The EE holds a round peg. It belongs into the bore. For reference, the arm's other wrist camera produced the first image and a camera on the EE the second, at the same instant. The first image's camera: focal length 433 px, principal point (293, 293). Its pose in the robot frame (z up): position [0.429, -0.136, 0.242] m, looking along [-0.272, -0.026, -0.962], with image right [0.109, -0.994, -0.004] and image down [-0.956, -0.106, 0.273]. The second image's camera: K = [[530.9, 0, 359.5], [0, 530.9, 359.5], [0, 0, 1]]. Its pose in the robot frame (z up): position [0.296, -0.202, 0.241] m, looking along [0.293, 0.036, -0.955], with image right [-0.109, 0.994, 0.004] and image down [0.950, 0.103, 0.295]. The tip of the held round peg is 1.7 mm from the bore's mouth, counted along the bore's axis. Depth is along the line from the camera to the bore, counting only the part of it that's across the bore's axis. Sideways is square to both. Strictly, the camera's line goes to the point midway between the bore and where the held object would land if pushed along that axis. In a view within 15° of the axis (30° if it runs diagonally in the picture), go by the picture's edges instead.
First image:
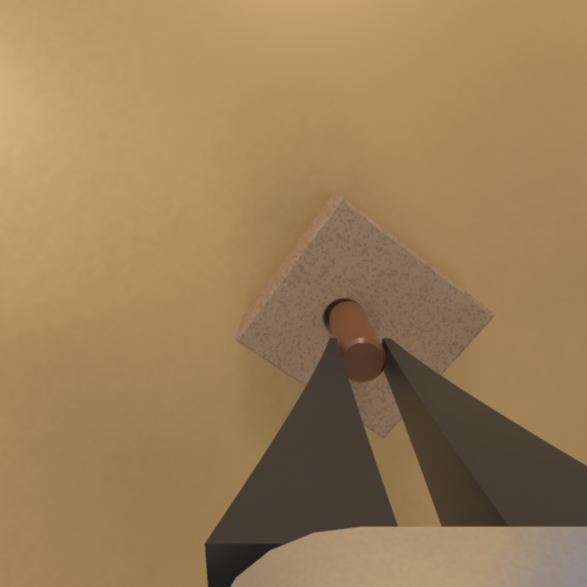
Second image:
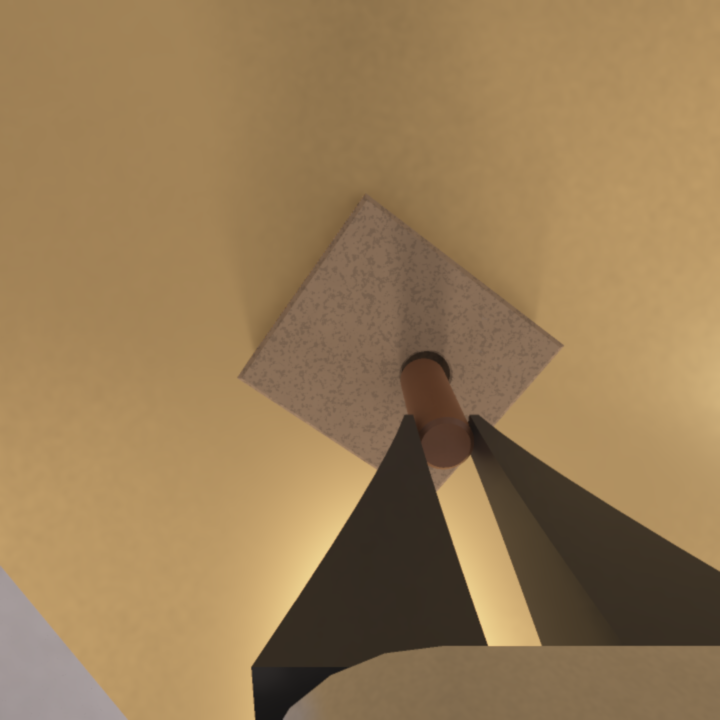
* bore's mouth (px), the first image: (343, 318)
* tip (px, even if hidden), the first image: (347, 318)
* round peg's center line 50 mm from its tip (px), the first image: (360, 356)
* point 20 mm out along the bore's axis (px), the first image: (348, 333)
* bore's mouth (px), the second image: (425, 375)
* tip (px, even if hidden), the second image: (422, 378)
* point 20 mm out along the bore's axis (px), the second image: (432, 392)
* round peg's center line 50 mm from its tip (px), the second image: (442, 437)
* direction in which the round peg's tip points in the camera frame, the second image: [-0.02, -0.33, 0.94]
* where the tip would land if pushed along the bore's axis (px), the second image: (421, 377)
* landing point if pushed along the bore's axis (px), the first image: (346, 316)

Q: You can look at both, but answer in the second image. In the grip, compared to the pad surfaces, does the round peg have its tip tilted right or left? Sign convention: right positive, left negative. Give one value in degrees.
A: -1

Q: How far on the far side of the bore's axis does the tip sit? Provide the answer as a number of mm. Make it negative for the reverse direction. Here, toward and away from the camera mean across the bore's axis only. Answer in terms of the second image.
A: 0

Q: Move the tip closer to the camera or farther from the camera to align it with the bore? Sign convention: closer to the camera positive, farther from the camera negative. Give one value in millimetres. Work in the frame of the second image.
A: 0

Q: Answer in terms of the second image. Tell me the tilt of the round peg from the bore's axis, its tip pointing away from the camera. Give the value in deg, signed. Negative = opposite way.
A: -2

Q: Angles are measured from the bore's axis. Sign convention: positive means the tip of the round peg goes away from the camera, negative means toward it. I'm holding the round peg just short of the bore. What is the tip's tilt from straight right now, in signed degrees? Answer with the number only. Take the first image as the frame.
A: 2
